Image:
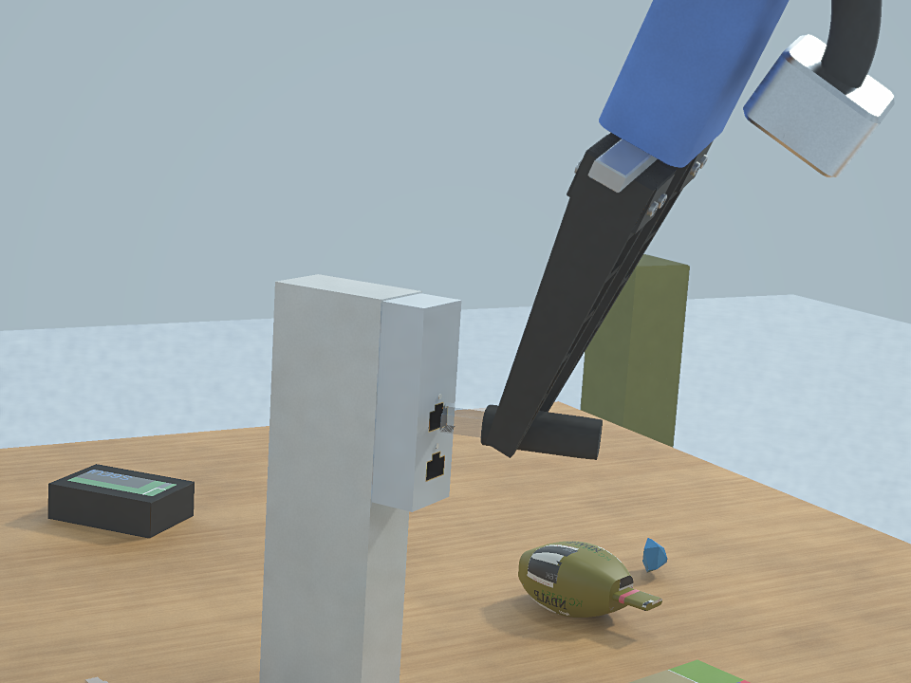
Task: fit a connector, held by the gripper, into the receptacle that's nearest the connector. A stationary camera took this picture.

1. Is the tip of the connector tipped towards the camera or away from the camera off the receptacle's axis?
towards

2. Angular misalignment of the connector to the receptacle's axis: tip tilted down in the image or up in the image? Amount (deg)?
down, 4°

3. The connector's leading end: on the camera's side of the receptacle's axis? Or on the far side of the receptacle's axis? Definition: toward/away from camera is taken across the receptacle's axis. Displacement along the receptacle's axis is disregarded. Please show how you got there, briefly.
Tip at (443, 418), receptacle at (438, 419)
Gap along the axis ≈ 3.1 mm
Pushed straight in, it lands at (435, 417)
Its miss has a component of 2.7 px towards the camera
Scale that way ≈ 1.41 px/mm
Offset = 2.7 / 1.41 = 1.9 mm
=> camera's side

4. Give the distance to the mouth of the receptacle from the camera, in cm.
56.3 cm

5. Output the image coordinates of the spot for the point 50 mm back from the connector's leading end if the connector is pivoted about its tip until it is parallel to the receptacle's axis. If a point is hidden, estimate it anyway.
(567, 445)
